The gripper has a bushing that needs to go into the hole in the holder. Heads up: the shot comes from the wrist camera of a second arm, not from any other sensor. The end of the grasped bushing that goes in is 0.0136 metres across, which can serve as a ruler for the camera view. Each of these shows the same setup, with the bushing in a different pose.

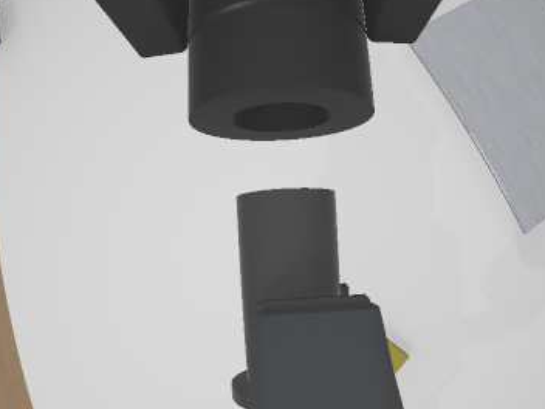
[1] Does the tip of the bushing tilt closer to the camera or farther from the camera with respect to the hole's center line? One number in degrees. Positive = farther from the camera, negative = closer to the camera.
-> 0
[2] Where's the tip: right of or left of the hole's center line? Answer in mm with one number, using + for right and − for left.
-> 0.0
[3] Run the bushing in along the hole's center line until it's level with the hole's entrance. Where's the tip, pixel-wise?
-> [281, 118]
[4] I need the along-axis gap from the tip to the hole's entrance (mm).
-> 10.9 mm

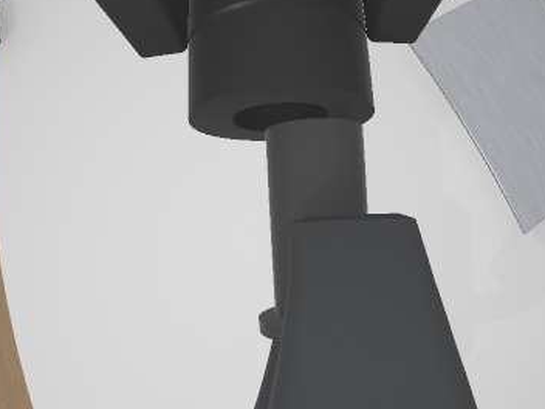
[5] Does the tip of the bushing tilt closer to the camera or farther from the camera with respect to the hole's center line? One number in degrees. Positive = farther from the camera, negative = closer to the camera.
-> -3
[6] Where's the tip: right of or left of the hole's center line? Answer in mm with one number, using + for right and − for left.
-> +4.5
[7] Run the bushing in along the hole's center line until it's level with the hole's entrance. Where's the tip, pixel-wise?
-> [313, 116]
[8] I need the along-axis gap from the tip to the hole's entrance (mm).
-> 1.9 mm

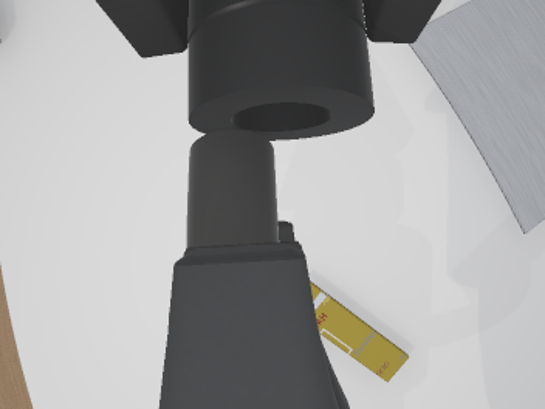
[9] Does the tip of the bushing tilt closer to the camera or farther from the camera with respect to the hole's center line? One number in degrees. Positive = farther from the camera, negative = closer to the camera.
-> +20
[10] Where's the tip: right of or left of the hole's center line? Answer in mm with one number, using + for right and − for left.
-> -7.7
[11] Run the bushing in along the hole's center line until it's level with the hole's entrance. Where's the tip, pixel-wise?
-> [231, 137]
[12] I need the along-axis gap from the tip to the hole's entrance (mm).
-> 2.7 mm
